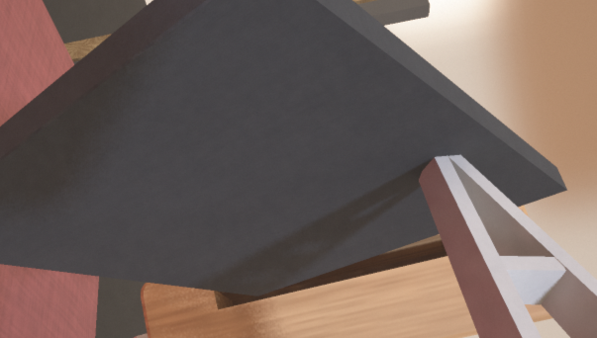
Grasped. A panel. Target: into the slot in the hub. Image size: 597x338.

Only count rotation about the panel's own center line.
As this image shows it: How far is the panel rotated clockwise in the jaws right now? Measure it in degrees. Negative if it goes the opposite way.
-12
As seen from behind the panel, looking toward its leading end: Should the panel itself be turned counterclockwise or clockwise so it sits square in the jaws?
Clockwise
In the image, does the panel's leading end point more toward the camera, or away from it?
Away
